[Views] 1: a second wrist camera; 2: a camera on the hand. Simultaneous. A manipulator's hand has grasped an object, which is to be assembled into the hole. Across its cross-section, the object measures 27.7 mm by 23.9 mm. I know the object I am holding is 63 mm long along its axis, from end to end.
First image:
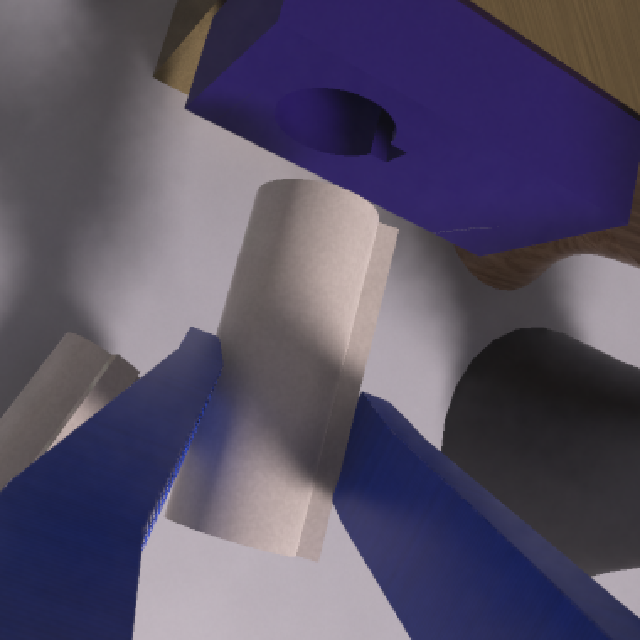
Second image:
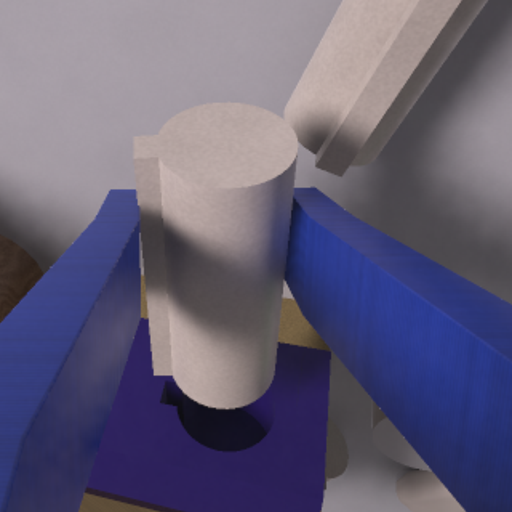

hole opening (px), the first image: (333,124)
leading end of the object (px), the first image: (316,208)
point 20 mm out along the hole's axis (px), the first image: (308,217)
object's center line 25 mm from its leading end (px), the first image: (283,331)
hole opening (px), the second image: (225,404)
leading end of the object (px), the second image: (222,361)
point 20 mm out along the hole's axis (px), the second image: (226,356)
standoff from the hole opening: 17.7 mm
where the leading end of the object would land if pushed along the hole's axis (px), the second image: (221,403)
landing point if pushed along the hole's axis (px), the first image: (338,126)
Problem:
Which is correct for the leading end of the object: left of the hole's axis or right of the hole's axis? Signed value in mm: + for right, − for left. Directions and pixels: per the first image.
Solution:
+0.9
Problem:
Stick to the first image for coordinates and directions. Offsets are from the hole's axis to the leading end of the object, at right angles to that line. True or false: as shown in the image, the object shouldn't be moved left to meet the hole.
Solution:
False
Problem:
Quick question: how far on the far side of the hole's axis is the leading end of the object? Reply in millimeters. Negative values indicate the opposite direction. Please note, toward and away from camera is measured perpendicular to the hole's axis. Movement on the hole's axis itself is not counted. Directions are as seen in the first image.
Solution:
+0.5
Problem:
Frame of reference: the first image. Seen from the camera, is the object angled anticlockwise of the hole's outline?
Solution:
Yes
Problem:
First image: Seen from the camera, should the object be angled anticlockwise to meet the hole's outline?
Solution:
No
